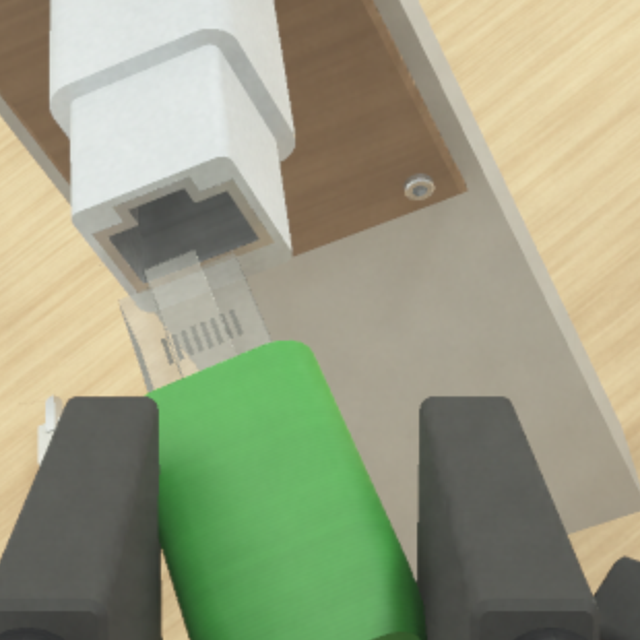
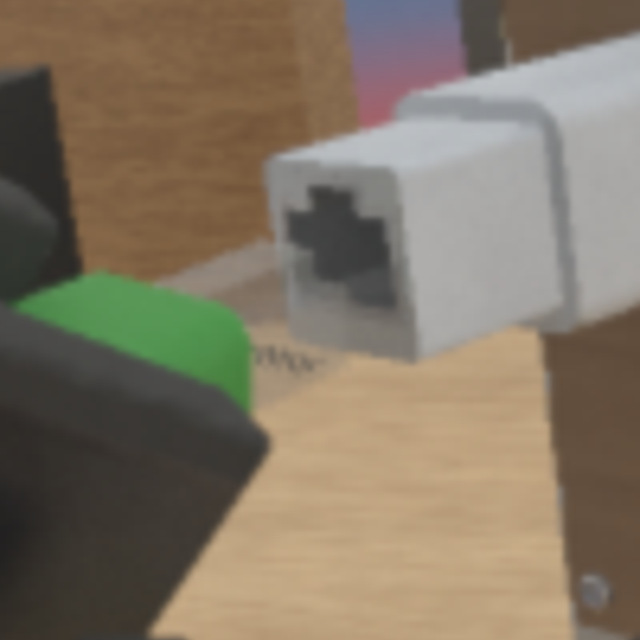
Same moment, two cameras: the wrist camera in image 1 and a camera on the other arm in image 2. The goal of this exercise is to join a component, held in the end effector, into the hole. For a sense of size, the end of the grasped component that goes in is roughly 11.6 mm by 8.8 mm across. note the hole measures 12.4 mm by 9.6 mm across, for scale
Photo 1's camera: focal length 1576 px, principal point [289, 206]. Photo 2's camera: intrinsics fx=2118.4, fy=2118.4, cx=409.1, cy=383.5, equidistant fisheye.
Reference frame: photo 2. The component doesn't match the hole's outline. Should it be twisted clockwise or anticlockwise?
anticlockwise
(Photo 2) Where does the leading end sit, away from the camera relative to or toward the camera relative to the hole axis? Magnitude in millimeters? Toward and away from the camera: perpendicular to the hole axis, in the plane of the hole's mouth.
Away, 2.6 mm
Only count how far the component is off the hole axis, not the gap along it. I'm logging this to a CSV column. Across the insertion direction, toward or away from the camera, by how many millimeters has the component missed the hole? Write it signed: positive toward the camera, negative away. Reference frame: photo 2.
-2.6
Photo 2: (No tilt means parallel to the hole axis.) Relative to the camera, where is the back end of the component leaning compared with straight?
Toward the camera
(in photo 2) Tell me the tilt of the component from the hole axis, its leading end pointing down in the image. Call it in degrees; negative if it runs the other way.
-3
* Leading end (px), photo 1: [185, 298]
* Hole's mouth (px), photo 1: [184, 238]
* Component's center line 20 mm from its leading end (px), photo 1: [243, 451]
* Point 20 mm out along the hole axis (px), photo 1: [197, 405]
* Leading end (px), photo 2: [291, 310]
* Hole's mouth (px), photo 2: [340, 258]
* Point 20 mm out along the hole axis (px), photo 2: [137, 326]
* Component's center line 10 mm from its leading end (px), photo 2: [210, 346]
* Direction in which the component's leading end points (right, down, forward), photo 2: [0.57, -0.30, 0.77]
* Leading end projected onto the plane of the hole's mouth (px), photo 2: [332, 296]
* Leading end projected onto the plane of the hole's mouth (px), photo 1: [183, 265]
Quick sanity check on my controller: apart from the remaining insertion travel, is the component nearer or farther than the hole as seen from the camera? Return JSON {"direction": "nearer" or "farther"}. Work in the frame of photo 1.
{"direction": "farther"}
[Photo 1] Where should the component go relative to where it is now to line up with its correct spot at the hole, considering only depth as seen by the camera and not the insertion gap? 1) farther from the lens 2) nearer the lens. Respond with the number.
2
